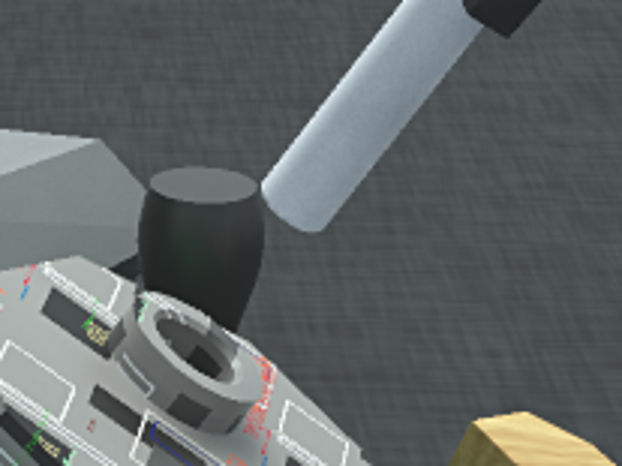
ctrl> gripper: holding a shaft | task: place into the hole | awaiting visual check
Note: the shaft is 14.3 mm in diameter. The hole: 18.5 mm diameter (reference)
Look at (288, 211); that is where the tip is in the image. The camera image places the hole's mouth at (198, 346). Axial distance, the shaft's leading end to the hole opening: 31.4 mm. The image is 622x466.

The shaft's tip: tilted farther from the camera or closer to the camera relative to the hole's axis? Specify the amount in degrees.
1° closer

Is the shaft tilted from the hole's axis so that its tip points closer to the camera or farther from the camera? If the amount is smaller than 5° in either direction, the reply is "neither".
neither
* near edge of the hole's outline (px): (187, 361)
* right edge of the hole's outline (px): (237, 376)
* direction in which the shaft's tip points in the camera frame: [-0.57, 0.74, 0.36]
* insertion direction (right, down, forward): [-0.57, 0.73, 0.37]
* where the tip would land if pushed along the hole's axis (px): (191, 333)
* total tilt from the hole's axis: 1°
